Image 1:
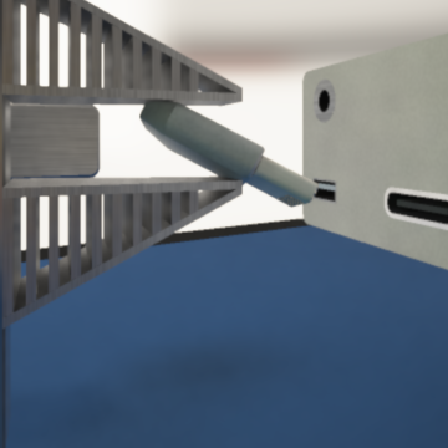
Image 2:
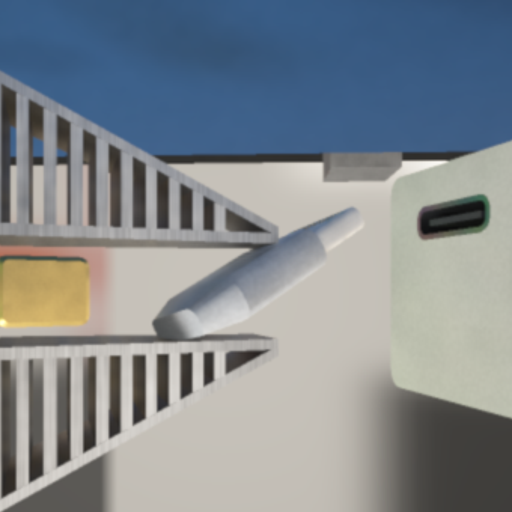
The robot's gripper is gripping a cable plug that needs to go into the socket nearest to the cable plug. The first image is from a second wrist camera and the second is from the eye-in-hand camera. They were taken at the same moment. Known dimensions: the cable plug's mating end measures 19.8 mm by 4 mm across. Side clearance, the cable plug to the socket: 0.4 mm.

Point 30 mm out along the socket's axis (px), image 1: [288, 212]
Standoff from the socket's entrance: 26.4 mm
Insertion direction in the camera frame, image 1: [0.96, 0.00, 0.27]
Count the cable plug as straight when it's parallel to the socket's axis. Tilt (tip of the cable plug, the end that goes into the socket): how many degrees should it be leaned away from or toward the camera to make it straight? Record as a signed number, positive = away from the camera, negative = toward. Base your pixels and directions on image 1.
17°
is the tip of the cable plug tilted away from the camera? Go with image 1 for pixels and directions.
no
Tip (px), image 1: [304, 197]
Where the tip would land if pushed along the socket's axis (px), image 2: [450, 233]
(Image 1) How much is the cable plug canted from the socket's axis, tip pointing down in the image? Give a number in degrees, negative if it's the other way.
30
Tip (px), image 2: [324, 230]
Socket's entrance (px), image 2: [450, 218]
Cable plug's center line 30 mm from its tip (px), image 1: [172, 127]
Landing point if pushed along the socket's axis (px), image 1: [417, 193]
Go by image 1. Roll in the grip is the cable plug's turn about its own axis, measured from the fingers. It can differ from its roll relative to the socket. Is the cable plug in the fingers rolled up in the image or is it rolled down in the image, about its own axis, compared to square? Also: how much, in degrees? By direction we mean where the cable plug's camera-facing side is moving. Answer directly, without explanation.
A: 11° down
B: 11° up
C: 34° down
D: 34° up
B
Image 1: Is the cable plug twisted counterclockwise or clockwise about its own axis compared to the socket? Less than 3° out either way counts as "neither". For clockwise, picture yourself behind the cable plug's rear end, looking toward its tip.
Counterclockwise
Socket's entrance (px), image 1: [417, 207]
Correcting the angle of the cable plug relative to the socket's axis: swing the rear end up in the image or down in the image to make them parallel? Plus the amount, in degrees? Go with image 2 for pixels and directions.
Up, 25°
